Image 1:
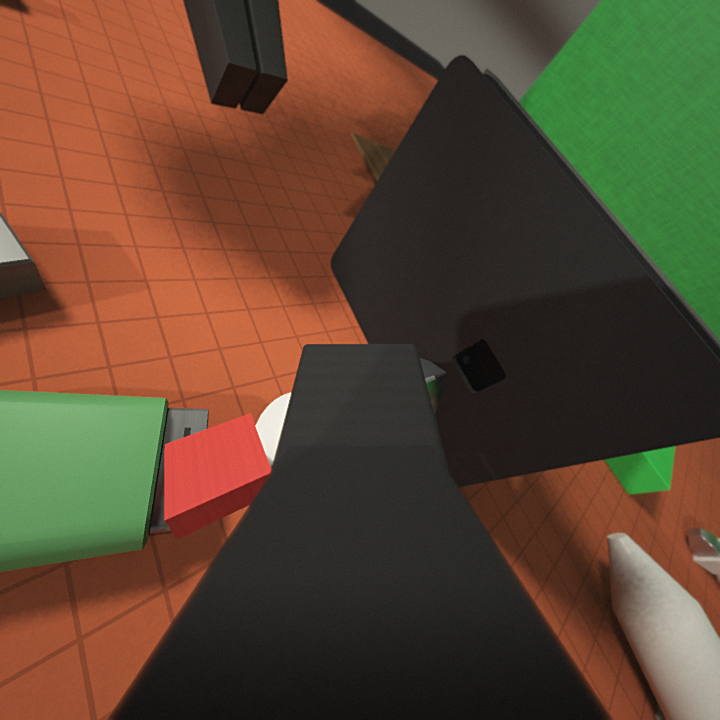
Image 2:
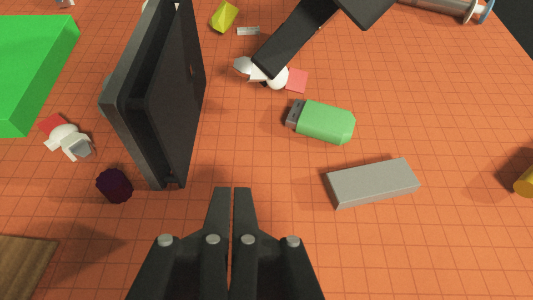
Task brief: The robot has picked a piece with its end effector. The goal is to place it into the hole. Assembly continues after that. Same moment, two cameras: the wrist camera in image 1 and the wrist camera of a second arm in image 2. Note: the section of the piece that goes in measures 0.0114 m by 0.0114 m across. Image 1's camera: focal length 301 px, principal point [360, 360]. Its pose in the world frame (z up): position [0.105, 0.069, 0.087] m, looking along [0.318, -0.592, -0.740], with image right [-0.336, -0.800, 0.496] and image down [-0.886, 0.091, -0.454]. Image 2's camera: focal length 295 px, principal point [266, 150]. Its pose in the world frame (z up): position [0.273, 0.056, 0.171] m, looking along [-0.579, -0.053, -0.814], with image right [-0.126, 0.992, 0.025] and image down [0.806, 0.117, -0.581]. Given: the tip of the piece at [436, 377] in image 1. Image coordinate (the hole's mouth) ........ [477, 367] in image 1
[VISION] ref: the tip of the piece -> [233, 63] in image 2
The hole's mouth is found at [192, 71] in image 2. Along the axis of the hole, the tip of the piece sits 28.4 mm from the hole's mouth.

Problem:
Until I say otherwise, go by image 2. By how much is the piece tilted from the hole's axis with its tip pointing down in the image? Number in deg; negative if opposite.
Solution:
-13
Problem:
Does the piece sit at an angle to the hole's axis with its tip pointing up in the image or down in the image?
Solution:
Up
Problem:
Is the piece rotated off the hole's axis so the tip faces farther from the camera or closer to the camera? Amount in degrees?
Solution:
Closer, 10 degrees
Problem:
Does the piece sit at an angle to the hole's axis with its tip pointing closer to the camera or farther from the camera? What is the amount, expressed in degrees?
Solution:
Closer, 10 degrees
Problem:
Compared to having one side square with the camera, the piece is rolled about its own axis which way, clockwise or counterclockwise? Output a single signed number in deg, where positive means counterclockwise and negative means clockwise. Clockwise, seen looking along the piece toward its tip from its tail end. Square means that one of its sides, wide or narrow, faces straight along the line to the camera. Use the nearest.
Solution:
-12
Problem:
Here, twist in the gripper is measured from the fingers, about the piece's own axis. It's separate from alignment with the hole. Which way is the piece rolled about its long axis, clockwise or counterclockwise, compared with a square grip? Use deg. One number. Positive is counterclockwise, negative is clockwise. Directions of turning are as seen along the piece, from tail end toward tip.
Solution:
6
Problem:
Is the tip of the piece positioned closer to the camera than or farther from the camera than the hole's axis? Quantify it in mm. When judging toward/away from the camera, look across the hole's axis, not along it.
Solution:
Closer, 4.8 mm
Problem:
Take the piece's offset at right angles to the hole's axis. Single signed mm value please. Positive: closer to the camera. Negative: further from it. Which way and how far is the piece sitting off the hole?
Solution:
4.8
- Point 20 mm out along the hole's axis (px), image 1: [436, 382]
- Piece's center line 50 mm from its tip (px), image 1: [181, 482]
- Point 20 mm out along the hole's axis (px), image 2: [221, 72]
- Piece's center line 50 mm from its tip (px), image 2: [303, 82]
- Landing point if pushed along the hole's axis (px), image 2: [190, 62]
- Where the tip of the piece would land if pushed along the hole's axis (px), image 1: [498, 354]
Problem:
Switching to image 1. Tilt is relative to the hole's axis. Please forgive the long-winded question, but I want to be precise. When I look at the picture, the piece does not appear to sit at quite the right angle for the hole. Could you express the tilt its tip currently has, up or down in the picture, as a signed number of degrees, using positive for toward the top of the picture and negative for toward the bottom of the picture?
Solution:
+2°
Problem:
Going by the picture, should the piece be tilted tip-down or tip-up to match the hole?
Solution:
tip-down
